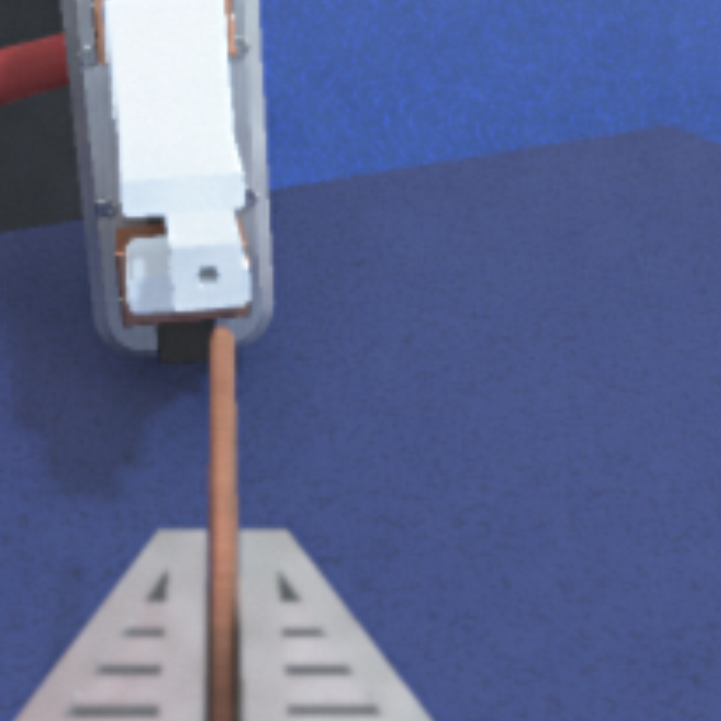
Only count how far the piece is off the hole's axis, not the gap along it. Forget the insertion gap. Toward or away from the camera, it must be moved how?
Away from the camera

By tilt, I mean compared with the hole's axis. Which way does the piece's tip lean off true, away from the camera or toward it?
Toward

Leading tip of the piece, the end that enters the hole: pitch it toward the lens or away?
Away

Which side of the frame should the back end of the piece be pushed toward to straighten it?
Right
